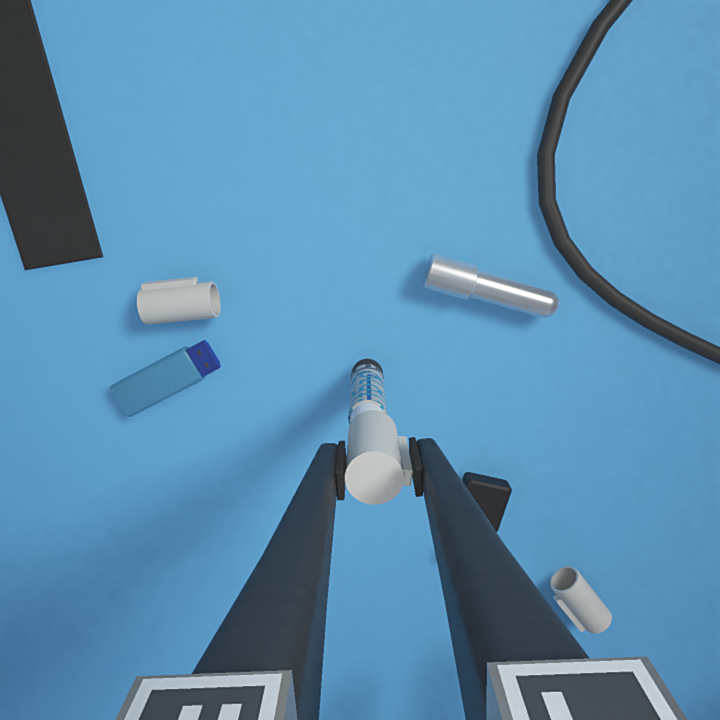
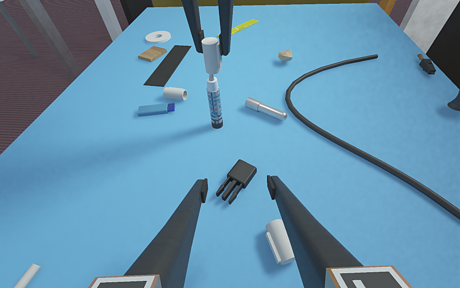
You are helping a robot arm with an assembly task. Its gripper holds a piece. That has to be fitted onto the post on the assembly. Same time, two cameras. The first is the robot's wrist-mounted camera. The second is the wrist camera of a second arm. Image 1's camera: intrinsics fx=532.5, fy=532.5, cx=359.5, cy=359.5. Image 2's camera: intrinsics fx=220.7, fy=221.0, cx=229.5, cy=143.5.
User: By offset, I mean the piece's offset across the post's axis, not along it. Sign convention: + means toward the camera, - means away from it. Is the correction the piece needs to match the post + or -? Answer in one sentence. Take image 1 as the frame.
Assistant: The correction is -.
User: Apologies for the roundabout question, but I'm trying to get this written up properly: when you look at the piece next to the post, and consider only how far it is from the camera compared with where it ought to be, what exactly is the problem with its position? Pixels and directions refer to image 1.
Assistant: It's too close to the camera
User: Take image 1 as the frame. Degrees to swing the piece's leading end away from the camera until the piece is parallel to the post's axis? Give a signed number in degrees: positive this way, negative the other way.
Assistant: 0.0
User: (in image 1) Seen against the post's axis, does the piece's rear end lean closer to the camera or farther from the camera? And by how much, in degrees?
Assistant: 0.0°
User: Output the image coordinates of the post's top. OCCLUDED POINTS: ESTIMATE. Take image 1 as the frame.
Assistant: (368, 439)
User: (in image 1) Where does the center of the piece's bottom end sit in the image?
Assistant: (372, 432)
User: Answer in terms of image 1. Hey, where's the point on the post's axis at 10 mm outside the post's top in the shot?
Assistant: (368, 453)
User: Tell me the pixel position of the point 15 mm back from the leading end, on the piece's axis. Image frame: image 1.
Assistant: (373, 453)
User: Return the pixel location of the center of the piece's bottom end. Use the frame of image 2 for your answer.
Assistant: (213, 70)
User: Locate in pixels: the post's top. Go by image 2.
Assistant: (210, 73)
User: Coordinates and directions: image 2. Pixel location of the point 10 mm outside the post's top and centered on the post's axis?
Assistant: (209, 64)
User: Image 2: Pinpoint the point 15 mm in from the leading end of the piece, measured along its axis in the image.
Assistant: (211, 56)
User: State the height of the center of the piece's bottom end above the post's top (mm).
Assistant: 2
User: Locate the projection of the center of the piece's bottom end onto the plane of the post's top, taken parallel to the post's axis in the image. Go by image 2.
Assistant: (213, 72)
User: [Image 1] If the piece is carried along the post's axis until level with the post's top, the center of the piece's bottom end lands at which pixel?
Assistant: (372, 430)
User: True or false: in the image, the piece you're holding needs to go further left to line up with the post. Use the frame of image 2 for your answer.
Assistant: True
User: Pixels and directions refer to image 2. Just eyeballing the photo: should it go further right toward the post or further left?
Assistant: It should go further left.
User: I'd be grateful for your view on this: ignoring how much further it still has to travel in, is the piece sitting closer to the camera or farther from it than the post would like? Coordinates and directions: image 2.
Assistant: farther
